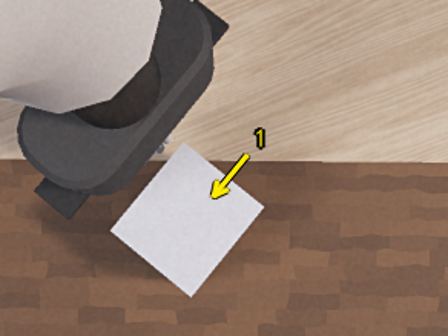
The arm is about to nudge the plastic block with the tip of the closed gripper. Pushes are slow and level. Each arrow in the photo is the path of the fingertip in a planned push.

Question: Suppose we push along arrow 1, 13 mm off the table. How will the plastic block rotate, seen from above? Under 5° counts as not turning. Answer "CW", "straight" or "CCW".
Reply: straight
